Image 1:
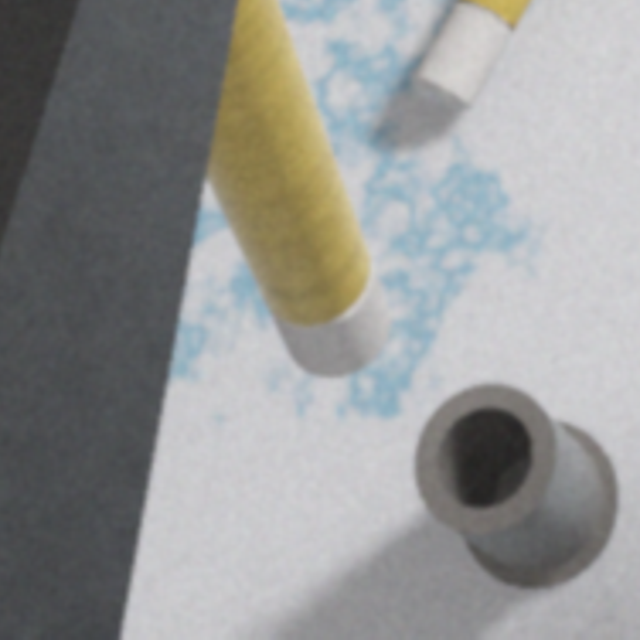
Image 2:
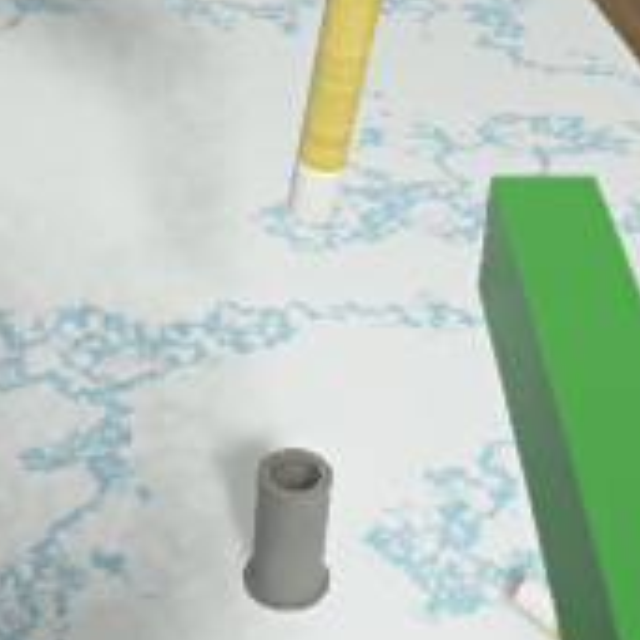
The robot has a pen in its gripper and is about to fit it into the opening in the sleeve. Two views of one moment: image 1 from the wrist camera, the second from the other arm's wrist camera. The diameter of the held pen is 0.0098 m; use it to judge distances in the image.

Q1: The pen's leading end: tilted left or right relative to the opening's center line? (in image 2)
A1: Left

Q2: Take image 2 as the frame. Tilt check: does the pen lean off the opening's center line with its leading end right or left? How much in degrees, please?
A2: Left, 6°

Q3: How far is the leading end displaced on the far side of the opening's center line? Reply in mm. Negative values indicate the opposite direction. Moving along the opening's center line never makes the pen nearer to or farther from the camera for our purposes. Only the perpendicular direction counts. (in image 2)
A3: -1.0

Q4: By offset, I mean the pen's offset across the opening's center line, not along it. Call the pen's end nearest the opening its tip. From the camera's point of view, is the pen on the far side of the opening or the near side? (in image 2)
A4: The near side

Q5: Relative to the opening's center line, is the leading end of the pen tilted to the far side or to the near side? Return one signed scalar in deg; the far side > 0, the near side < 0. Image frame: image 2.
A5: +8

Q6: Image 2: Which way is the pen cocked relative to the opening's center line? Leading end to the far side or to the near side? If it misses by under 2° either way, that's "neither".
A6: Far side
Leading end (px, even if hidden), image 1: [339, 331]
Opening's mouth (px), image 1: [485, 457]
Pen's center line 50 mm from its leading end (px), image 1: [239, 88]
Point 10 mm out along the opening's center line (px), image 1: [467, 442]
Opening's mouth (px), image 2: [295, 473]
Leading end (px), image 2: [310, 212]
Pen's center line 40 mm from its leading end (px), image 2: [344, 44]
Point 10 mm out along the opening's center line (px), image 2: [297, 441]
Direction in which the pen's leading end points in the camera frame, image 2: [-0.12, 0.73, 0.68]
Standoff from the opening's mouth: 71.2 mm
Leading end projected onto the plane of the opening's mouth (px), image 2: [290, 476]
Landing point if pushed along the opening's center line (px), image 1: [495, 462]
